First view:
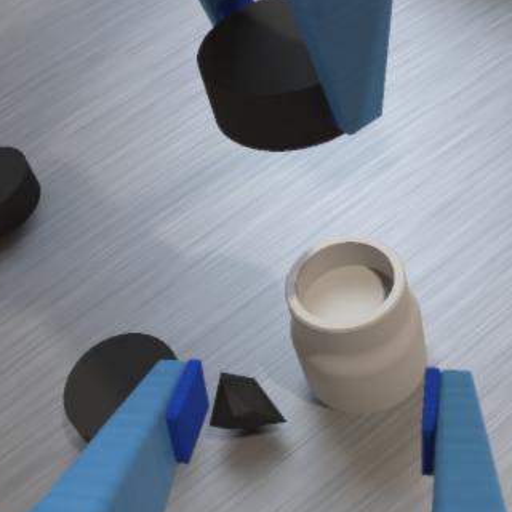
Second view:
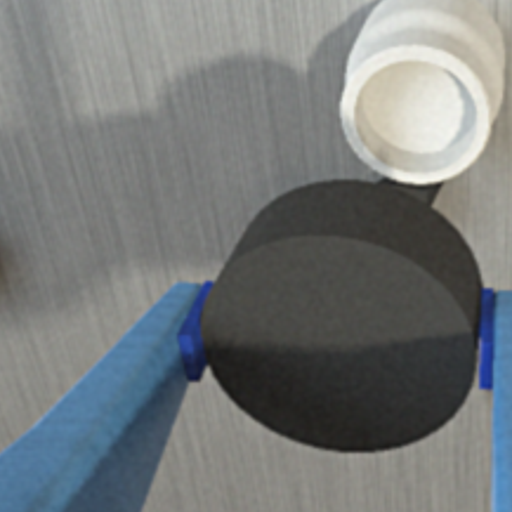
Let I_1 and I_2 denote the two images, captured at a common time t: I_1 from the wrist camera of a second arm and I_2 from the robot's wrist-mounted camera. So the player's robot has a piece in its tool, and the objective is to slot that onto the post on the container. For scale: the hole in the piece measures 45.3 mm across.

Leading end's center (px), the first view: (297, 94)
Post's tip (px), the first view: (344, 280)
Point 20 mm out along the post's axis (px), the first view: (334, 243)
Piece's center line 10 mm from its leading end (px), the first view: (291, 66)
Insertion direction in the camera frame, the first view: [0.08, 0.63, 0.78]
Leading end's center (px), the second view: (359, 288)
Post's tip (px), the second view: (415, 119)
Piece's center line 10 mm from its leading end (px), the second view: (348, 320)
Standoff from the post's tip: 82.3 mm
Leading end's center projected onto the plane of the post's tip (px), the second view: (407, 114)
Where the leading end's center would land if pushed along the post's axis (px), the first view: (343, 274)
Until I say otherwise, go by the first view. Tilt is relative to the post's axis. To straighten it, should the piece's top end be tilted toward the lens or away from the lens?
Toward the lens, 2 degrees.
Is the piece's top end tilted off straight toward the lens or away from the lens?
Away from the lens, 2 degrees.
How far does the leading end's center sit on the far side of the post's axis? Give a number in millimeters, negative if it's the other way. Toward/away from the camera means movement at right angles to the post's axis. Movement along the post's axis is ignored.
2.6
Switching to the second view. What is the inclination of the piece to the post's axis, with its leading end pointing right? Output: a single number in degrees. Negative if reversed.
2
